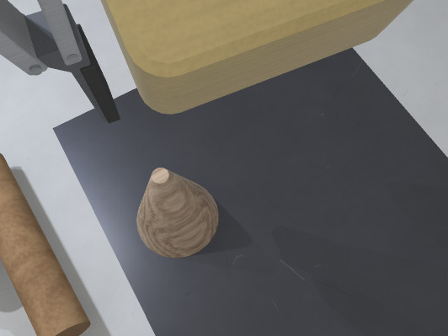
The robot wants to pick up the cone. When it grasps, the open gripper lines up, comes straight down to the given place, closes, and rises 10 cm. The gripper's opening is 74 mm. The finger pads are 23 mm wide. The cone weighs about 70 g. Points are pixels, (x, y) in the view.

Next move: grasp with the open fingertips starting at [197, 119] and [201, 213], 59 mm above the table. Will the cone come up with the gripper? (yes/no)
no
